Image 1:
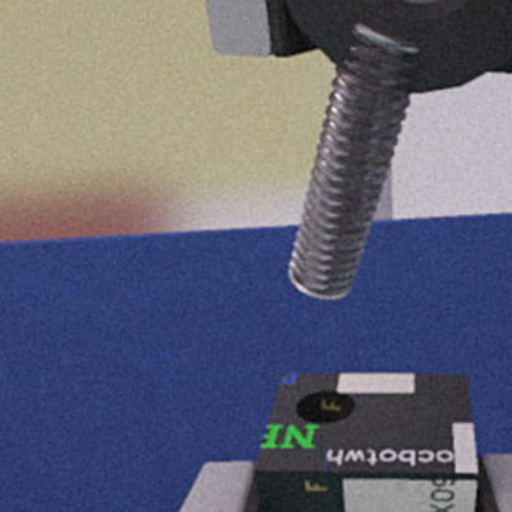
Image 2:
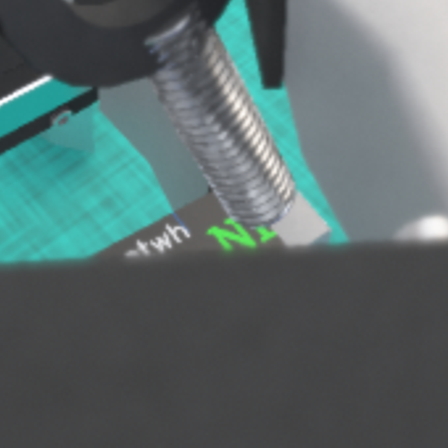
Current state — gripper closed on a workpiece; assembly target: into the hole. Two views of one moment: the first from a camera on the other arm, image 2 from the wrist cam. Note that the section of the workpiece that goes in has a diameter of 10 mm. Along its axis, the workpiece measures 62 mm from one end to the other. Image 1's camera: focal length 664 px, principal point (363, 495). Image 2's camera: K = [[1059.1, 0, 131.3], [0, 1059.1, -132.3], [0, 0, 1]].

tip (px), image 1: (319, 281)
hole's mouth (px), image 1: (325, 406)
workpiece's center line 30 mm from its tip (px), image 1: (377, 70)
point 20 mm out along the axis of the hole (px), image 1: (315, 295)
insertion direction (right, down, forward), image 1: [0.04, 0.76, 0.65]
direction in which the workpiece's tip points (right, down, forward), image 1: [-0.28, 0.59, 0.76]
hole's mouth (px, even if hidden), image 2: (250, 289)
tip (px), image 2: (261, 197)
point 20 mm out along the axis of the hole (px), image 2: (254, 191)
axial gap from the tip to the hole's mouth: 21.3 mm
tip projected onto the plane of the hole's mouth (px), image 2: (257, 302)
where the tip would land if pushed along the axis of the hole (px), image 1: (329, 399)
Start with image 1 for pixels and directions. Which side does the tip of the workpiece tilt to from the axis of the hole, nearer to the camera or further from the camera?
further
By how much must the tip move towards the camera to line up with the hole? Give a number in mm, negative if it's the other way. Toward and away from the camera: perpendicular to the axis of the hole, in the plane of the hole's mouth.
2.1
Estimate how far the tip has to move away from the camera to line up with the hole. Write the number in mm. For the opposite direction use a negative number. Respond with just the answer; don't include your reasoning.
-2.1
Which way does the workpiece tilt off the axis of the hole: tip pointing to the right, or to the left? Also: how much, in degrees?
left, 17 deg
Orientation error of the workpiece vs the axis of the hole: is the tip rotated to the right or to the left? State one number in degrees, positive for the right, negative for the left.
-17
